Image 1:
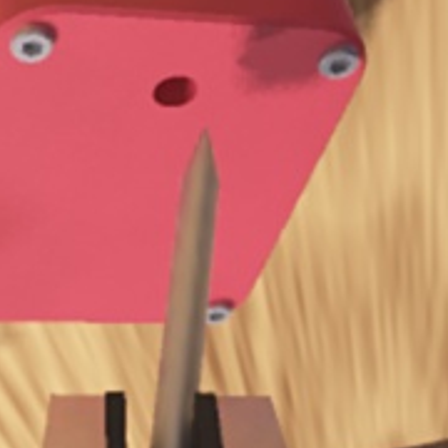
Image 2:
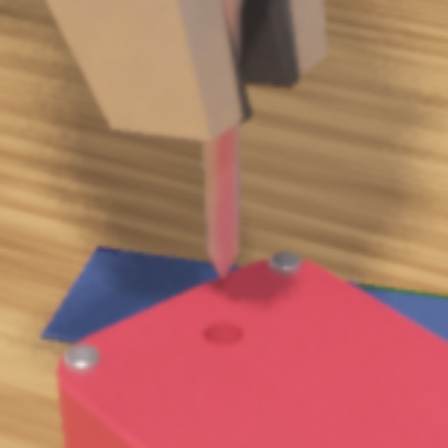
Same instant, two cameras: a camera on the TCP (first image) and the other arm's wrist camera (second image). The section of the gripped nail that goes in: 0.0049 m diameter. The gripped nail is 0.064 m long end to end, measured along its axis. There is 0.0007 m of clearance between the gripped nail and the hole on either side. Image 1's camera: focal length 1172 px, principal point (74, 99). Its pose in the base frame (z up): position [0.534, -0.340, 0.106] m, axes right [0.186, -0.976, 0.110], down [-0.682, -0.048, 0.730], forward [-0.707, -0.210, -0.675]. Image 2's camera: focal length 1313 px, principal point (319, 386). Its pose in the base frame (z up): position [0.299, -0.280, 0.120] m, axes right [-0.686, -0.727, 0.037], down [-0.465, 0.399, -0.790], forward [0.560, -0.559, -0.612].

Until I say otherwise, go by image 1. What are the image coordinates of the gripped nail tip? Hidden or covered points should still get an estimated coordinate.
(205, 128)
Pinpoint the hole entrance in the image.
(175, 91)
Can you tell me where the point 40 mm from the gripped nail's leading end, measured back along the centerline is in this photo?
(172, 444)
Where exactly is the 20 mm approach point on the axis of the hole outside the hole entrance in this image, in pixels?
(203, 211)
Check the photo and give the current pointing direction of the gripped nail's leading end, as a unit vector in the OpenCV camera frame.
[0.15, -0.85, 0.50]
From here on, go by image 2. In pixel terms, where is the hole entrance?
(223, 333)
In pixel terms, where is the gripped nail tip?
(223, 276)
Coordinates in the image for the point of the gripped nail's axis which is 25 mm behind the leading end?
(221, 163)
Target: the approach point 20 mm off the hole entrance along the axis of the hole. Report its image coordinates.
(222, 221)
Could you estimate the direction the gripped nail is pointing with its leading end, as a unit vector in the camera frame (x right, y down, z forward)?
[-0.05, 0.55, 0.84]
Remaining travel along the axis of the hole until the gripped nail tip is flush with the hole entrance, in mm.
8.6 mm
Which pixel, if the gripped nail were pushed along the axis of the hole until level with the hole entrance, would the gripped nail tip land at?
(223, 322)
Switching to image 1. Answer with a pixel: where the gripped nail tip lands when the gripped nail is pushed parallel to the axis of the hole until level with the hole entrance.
(193, 80)
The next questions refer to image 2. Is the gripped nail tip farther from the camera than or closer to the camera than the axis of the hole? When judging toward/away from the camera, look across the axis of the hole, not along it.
farther
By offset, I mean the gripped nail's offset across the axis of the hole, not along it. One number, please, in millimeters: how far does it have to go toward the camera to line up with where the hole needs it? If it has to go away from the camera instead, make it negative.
+3.0 mm
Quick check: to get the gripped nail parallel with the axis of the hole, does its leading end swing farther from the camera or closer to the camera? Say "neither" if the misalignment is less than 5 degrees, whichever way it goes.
closer
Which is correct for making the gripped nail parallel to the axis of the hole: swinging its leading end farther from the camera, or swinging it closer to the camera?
closer
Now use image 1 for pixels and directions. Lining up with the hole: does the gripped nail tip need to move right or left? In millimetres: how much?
left, 2.7 mm
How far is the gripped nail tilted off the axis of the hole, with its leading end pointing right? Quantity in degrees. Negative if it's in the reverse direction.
17
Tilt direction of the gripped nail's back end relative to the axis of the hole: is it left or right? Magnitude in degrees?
left, 17 degrees
